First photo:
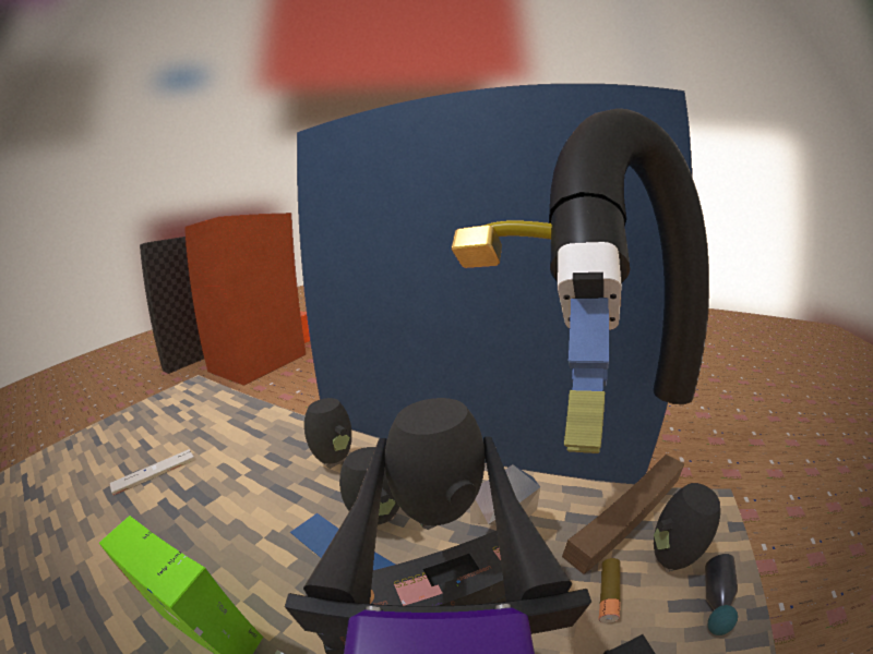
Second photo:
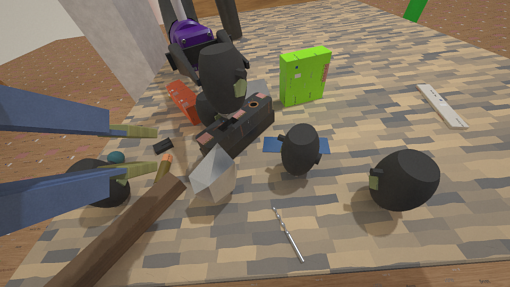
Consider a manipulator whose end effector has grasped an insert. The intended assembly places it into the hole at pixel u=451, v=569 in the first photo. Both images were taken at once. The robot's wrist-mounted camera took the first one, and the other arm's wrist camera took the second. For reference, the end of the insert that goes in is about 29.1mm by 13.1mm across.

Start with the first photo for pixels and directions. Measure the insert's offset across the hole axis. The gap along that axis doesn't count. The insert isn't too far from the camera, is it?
Yes, it is.

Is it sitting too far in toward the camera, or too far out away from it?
Too far out away from it

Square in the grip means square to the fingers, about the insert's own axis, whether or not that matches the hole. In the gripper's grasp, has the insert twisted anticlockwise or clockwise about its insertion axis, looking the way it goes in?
Anticlockwise

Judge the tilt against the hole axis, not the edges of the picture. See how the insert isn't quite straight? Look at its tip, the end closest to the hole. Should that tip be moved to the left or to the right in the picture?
Left

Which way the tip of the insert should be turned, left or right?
It should be turned to the left.

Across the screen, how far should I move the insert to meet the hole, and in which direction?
5.3 mm to the right

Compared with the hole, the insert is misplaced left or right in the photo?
Left

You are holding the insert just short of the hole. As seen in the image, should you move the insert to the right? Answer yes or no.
Yes

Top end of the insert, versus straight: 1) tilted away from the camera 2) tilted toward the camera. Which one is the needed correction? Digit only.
1

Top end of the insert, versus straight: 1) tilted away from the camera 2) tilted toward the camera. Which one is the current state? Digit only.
2

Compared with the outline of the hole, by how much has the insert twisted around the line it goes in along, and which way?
Anticlockwise, 7°.
